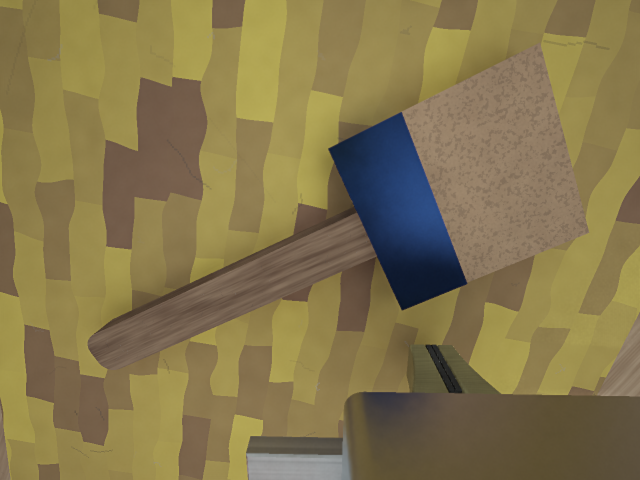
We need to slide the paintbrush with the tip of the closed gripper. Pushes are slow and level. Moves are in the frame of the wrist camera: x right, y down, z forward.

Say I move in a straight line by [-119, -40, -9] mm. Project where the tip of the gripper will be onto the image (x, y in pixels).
[130, 266]

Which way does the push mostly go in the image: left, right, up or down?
left

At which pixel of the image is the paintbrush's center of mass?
[369, 229]

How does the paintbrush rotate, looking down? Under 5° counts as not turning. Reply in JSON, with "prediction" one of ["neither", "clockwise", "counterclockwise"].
{"prediction": "clockwise"}

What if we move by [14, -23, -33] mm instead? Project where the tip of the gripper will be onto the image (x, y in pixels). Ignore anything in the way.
[510, 328]
